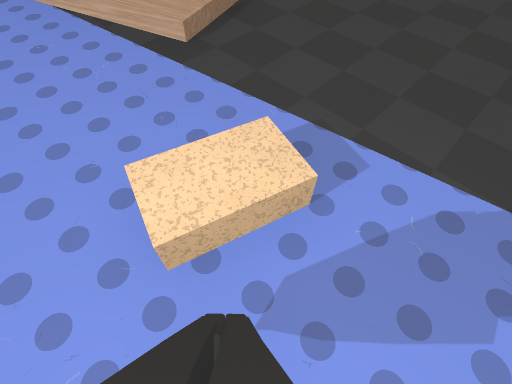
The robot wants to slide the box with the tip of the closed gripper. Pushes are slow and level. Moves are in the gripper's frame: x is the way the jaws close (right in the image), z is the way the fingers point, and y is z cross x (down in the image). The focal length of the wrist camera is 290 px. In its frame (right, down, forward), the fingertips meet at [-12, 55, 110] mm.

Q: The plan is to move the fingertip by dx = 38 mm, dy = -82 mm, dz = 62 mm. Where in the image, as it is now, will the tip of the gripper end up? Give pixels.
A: [300, 143]

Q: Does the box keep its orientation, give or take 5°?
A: No
